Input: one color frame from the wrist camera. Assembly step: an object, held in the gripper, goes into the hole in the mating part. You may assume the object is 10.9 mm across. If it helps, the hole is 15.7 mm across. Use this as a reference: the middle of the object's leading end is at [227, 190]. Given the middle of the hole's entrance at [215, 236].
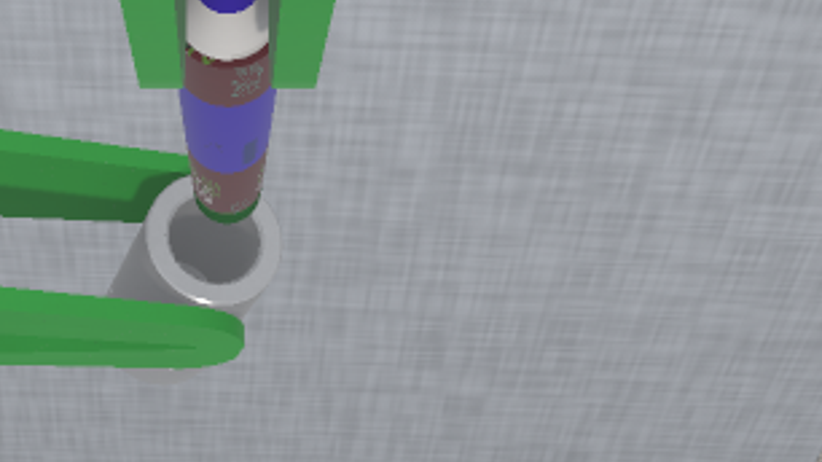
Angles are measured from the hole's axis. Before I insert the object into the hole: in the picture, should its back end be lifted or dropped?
Lifted
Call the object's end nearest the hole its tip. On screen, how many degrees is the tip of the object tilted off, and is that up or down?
16°, up
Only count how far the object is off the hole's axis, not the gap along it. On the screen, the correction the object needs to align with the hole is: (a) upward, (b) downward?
(b) downward
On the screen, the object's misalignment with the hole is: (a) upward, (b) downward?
(a) upward
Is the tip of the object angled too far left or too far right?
Too far right
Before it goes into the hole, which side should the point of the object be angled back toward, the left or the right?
It should be angled back toward the left.
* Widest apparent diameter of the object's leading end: 54 px
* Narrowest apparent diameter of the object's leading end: 54 px
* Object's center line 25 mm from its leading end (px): [227, 168]
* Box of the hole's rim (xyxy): [169, 193, 261, 281]
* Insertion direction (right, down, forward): [-0.23, 0.51, 0.83]
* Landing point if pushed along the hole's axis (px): [214, 211]
